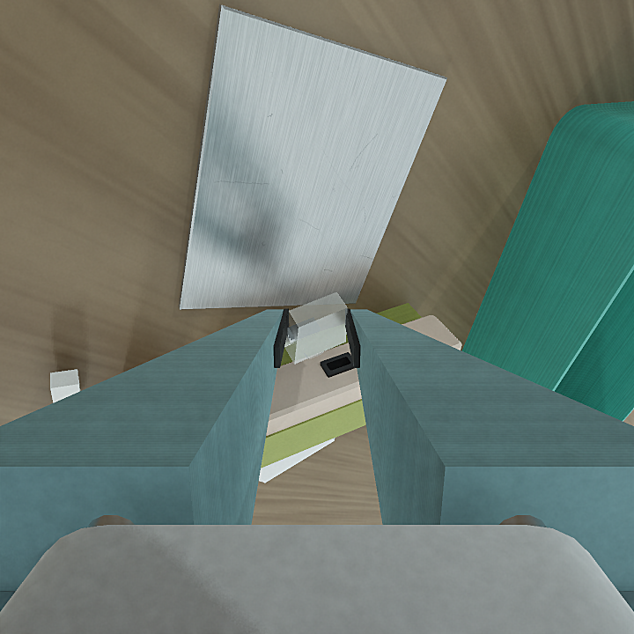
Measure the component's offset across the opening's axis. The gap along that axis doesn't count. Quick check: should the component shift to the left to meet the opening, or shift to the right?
It should shift to the right.

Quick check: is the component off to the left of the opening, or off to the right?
It's off to the left.

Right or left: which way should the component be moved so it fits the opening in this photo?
right

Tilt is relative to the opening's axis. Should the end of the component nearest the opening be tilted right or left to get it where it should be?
right

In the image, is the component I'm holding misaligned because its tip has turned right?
No

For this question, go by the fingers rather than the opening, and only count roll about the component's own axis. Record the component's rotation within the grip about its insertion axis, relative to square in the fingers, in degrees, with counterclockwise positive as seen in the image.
+28.1°

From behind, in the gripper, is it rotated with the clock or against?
against

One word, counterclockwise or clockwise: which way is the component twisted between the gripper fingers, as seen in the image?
counterclockwise

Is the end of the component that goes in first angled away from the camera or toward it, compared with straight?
away

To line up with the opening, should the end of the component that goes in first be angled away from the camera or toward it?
toward

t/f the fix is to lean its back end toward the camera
false

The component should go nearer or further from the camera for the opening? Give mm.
Further, 4.9 mm.

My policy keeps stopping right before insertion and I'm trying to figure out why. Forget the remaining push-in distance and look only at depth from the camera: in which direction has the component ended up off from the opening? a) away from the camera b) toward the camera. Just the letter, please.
b
